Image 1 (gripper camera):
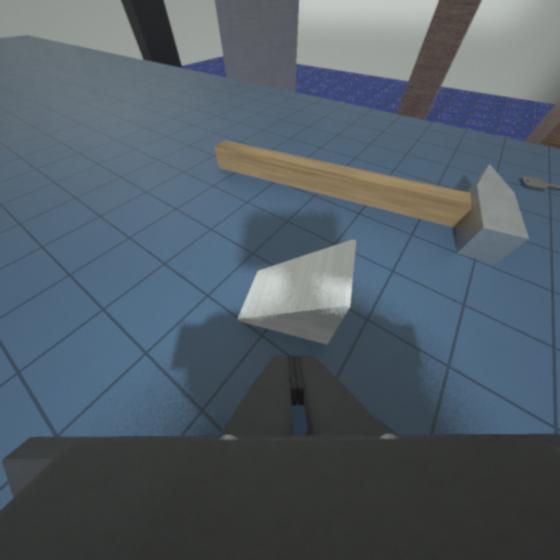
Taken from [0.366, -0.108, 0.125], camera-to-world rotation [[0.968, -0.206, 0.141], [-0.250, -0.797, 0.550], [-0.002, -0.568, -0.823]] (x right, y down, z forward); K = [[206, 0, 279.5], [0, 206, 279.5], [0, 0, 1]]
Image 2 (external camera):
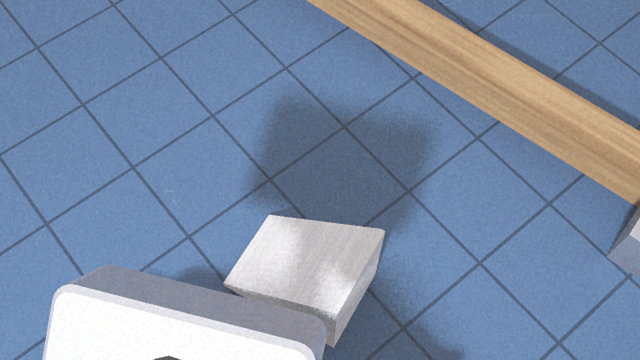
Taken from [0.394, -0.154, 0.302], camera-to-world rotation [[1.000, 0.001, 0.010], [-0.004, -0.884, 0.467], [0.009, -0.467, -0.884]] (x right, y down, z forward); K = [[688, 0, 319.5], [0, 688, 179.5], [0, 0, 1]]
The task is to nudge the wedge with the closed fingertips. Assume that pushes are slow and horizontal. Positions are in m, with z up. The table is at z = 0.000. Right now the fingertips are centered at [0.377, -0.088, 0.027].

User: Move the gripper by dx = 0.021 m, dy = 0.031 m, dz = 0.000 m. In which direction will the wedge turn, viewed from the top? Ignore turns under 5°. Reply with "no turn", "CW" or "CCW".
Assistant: CCW

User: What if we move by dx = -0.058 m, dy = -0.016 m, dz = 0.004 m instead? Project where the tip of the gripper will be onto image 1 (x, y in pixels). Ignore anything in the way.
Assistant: [148, 450]

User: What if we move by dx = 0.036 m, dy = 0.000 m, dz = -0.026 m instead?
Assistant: [350, 356]
